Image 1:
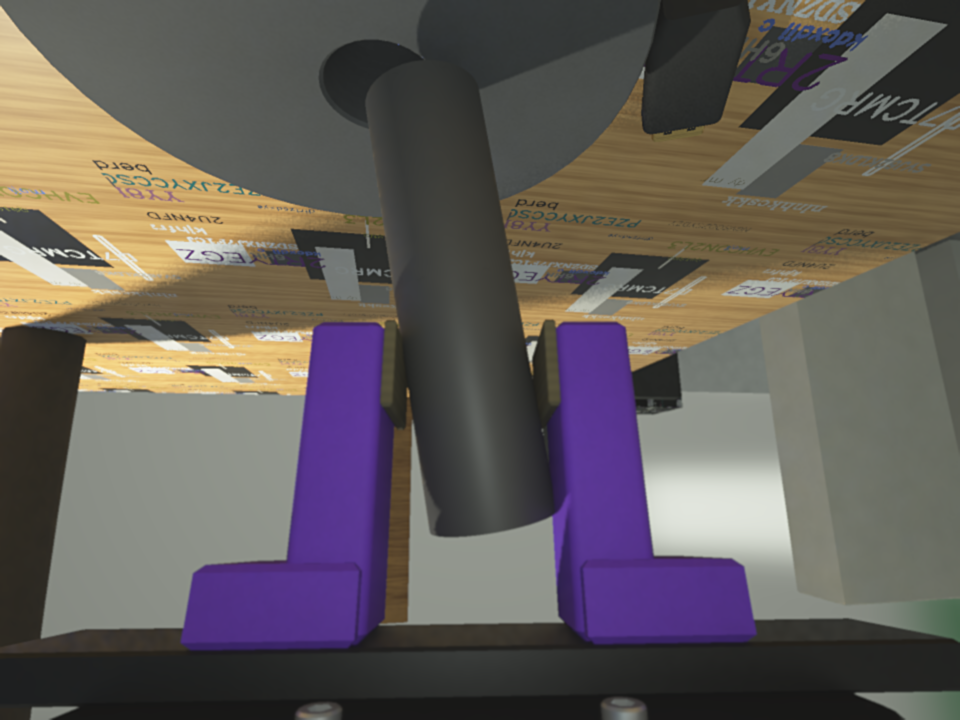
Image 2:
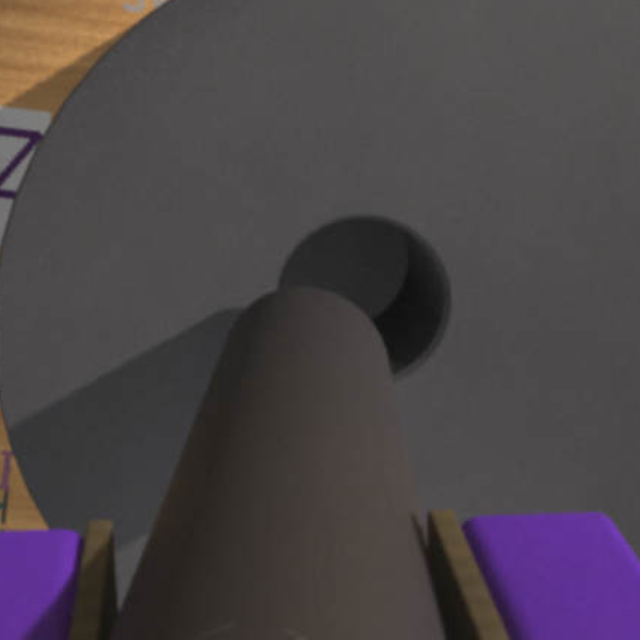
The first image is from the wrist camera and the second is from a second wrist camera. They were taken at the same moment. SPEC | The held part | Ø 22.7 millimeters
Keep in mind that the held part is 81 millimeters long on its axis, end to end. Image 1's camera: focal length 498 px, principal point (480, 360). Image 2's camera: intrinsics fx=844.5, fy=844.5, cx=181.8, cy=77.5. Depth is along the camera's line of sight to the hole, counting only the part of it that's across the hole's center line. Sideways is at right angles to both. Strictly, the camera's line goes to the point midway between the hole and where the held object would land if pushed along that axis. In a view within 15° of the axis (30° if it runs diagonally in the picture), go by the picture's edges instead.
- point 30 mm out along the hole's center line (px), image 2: (416, 397)
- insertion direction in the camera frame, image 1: [-0.01, -0.97, 0.23]
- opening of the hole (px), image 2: (361, 302)
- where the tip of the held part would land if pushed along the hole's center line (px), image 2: (297, 345)
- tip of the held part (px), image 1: (423, 102)
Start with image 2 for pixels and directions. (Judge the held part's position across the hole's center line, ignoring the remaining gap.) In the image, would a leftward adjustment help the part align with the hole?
No
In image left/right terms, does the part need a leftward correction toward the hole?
No
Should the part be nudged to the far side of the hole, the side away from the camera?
No
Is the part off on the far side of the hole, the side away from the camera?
Yes
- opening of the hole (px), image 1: (382, 91)
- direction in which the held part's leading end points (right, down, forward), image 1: [-0.17, -0.98, 0.14]
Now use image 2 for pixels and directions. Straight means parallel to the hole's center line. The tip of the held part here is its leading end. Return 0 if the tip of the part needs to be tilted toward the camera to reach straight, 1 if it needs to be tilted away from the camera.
0
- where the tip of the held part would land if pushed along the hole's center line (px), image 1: (424, 68)
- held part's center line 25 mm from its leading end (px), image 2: (297, 449)
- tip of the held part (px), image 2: (304, 369)
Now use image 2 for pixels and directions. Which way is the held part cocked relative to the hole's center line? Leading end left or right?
right
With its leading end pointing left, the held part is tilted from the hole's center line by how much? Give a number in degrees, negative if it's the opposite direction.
-7
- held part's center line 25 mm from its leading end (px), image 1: (443, 220)
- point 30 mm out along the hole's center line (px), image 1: (377, 218)
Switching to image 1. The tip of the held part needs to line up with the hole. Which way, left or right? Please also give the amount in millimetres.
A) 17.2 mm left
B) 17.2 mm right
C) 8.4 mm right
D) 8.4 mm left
D
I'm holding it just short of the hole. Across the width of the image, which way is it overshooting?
To the right.
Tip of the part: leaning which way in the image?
Left
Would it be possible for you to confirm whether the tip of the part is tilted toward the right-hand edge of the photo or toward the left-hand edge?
It is tilted toward the left-hand edge.
